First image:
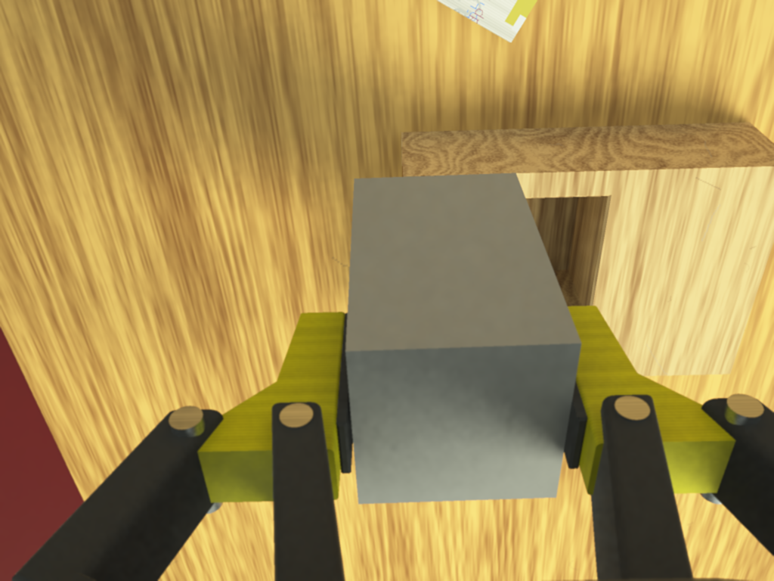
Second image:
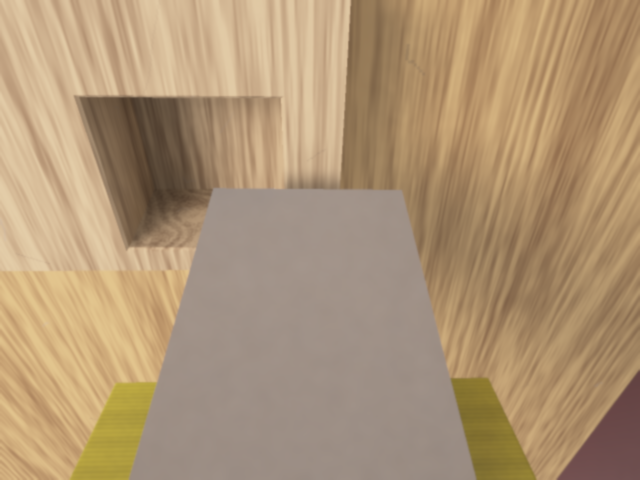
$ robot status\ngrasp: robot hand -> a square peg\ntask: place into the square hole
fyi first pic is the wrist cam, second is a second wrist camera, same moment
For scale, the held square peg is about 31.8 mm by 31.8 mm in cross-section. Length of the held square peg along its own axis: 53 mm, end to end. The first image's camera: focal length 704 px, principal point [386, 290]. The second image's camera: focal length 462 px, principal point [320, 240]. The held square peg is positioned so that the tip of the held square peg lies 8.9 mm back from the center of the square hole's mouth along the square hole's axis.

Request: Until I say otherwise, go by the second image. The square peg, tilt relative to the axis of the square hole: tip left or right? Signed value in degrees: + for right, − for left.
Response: 1
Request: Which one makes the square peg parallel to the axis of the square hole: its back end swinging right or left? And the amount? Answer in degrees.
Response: right, 1 degree
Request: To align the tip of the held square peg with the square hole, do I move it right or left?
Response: left
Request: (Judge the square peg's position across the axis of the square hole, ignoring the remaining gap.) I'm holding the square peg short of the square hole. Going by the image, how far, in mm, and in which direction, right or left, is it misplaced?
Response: 22.7 mm, right
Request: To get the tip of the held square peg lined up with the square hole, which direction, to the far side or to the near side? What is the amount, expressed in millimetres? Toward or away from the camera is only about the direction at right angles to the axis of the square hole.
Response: near side, 7.2 mm
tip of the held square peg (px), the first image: [434, 245]
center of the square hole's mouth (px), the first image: [524, 264]
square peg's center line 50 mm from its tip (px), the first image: [458, 417]
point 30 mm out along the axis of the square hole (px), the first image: [549, 348]
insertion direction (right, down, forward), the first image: [0.00, -0.57, 0.82]
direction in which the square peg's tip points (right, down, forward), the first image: [-0.02, -0.57, 0.82]
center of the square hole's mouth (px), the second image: [195, 183]
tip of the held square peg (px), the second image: [307, 258]
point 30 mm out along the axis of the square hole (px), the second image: [157, 303]
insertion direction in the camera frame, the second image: [-0.03, -0.65, 0.76]
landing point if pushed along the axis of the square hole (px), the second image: [307, 228]
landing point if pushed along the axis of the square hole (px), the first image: [432, 224]
